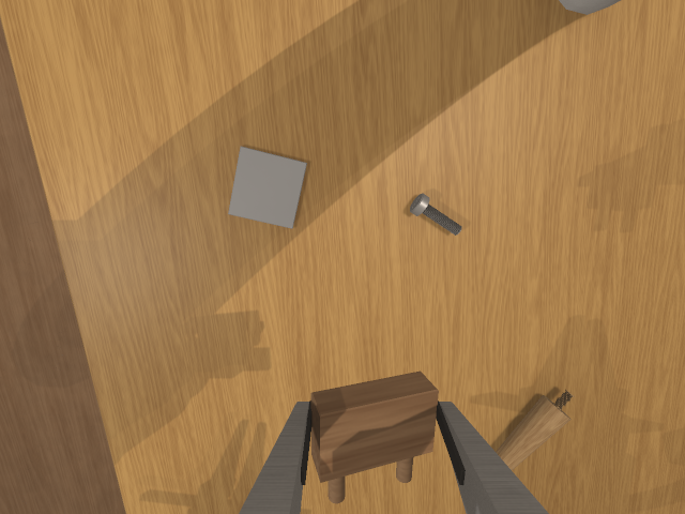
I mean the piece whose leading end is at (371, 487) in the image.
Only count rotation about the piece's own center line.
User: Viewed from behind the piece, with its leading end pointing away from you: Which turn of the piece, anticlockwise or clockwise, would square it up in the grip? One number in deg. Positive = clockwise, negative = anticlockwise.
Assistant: 18
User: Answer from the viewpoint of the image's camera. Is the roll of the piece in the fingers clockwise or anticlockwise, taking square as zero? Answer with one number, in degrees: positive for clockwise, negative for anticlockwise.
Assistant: -18
